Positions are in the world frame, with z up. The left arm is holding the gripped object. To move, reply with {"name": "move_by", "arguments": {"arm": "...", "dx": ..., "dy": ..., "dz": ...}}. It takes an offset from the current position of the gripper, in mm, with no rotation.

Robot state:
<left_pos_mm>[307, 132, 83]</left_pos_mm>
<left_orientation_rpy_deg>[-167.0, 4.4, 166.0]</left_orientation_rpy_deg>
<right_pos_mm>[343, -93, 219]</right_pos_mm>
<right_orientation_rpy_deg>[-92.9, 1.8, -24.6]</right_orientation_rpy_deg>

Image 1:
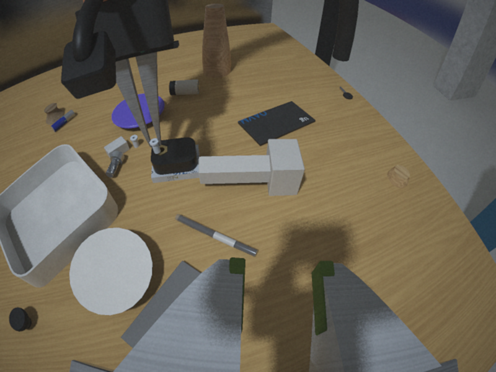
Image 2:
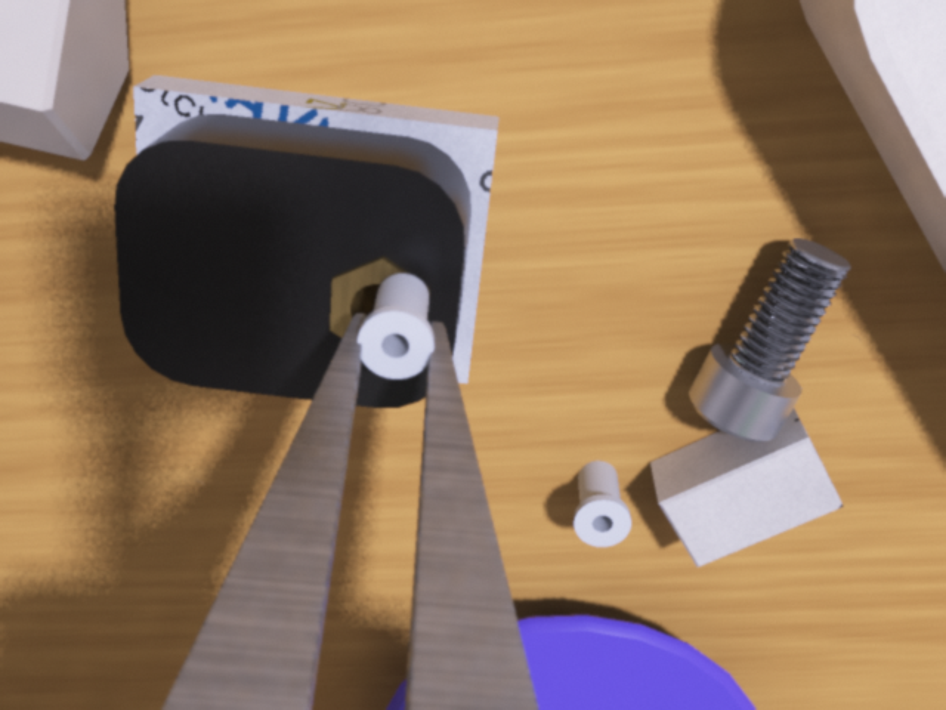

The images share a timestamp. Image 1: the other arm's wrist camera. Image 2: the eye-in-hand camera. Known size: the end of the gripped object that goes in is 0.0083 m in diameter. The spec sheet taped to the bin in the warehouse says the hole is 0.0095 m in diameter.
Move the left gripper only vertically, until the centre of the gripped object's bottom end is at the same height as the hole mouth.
{"name": "move_by", "arguments": {"arm": "left", "dx": 0, "dy": 0, "dz": -2}}

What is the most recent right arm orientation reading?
[-92.9, 1.8, -24.6]
